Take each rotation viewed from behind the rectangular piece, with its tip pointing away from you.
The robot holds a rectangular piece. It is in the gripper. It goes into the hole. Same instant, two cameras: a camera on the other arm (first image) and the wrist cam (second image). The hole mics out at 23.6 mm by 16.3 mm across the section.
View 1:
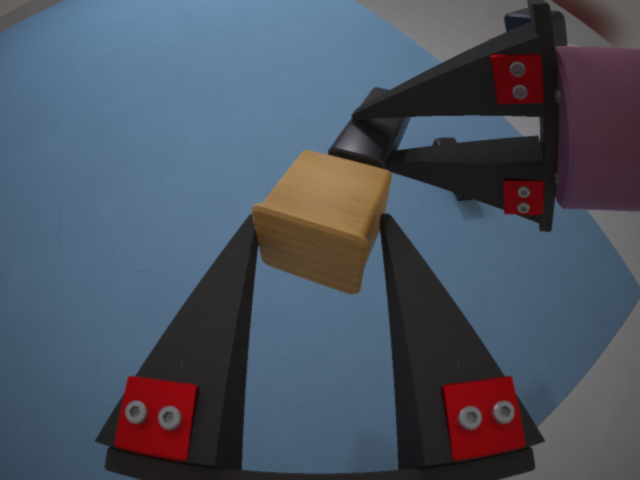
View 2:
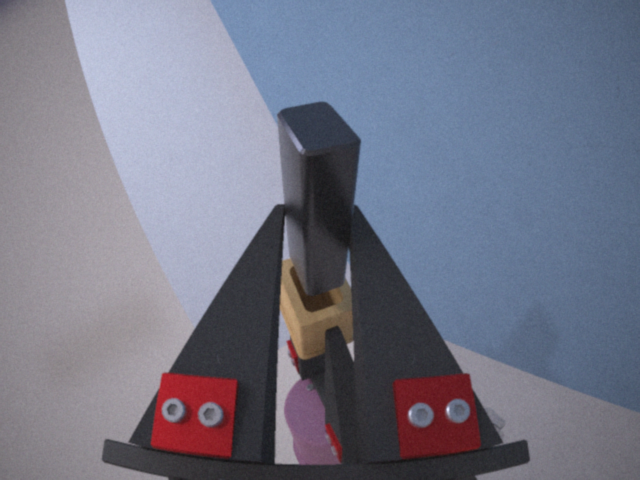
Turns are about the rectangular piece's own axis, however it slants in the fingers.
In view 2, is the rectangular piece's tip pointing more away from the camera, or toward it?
Away

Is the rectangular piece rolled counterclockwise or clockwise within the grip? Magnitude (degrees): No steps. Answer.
22° counterclockwise

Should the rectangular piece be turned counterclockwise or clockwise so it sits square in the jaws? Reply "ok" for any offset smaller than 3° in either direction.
Clockwise
